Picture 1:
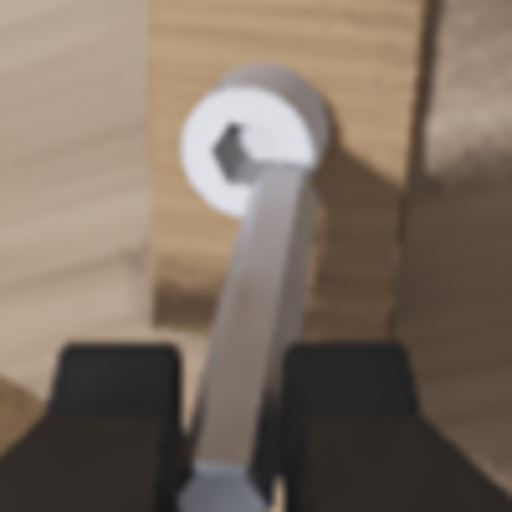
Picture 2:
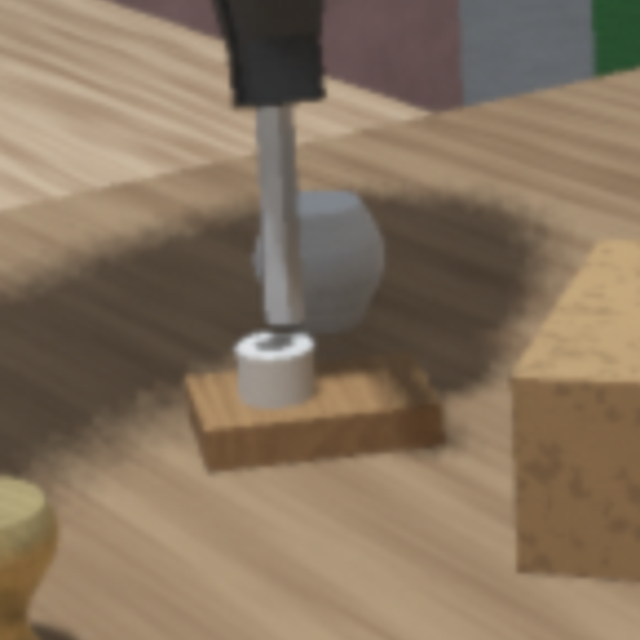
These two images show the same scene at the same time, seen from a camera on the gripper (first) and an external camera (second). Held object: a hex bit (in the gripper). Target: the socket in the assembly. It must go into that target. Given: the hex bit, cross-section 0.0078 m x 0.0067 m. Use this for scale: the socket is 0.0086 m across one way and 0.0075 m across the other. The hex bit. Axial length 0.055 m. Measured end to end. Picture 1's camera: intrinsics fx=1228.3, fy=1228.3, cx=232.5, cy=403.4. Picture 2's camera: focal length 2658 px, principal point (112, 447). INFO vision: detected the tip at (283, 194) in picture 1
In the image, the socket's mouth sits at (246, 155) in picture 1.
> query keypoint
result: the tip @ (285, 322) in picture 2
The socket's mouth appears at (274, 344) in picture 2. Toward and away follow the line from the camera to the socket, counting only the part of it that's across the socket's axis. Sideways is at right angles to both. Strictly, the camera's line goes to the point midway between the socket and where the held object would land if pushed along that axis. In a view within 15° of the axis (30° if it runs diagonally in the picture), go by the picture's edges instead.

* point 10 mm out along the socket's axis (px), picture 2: (271, 294)
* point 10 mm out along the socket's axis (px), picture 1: (224, 189)

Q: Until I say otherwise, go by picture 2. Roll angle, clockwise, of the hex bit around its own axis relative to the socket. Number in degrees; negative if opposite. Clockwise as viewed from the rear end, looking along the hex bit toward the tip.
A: -2
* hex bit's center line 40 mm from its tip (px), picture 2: (274, 114)

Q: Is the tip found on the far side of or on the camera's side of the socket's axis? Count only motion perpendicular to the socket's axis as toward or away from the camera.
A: far side

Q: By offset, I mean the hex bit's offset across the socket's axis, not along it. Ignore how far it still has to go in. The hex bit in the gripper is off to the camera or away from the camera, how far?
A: Away from the camera, 5.2 mm.
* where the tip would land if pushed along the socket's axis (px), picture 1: (288, 186)
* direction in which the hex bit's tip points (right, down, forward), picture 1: [0.12, -0.55, 0.83]
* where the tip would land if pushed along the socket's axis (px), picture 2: (286, 334)

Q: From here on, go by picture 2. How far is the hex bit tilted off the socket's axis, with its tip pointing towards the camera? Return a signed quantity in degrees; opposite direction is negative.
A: 7

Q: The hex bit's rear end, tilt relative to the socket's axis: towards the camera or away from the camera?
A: away

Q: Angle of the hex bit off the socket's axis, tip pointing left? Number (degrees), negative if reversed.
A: 1
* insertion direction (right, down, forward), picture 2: [0.08, 0.93, 0.35]
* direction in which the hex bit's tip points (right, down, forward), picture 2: [0.07, 0.97, 0.23]
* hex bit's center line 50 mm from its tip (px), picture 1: (229, 465)
